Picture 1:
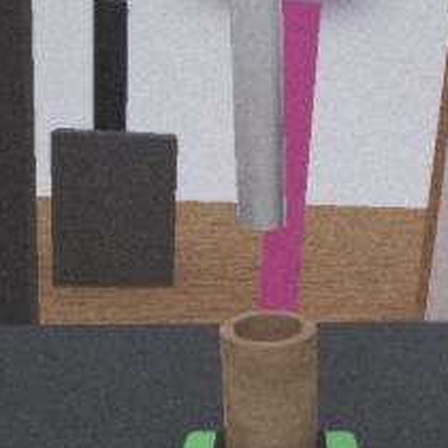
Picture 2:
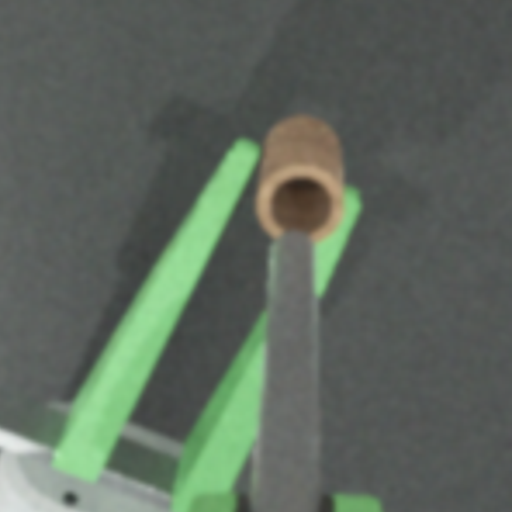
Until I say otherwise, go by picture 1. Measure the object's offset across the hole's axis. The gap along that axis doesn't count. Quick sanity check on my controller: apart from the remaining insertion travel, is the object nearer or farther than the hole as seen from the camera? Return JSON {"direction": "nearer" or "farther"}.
{"direction": "nearer"}
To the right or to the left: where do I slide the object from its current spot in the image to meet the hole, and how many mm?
To the right, 0.8 mm
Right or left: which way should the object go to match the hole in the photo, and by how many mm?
Right, 0.8 mm
